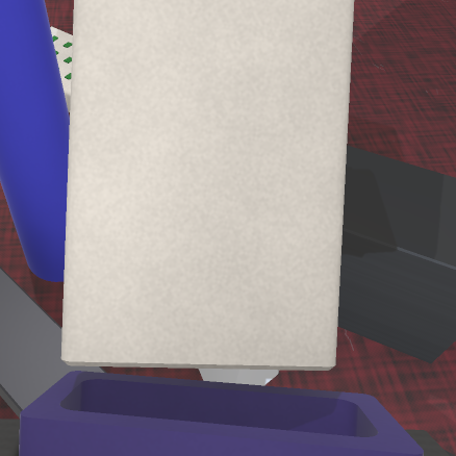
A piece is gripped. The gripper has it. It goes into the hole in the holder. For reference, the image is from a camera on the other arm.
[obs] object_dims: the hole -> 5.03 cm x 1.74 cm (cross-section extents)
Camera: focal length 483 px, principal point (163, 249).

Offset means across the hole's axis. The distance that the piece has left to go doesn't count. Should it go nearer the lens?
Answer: Yes

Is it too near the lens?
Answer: No

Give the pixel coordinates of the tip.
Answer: (196, 358)

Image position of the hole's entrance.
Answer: (213, 404)

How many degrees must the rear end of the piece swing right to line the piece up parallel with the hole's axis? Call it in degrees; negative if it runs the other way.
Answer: 0.0

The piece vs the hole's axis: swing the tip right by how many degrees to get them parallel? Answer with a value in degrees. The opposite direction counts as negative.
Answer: 0.0

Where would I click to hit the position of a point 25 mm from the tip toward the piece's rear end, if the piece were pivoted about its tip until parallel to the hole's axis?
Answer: (202, 223)

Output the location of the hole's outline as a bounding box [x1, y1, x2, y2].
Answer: [53, 377, 384, 439]

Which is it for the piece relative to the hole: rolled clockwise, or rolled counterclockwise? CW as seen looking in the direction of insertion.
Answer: Counterclockwise

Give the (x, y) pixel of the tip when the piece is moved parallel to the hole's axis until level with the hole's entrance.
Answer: (194, 390)

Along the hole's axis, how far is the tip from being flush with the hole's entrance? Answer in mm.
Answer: 6 mm

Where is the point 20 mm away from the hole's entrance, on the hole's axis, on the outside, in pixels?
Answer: (218, 287)
